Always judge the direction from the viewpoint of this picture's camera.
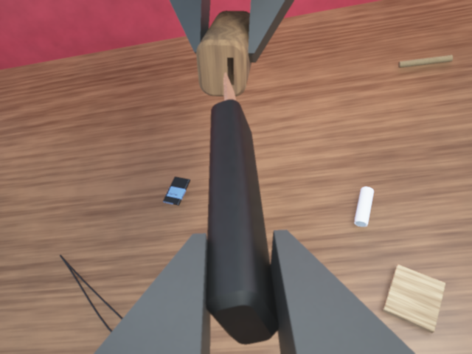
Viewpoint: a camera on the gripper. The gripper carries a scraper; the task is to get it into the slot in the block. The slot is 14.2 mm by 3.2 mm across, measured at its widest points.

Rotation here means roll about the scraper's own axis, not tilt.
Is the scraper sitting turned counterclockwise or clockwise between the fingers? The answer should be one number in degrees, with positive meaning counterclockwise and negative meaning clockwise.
19
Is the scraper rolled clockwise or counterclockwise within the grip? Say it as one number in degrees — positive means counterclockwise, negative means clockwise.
19
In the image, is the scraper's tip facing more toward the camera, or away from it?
away
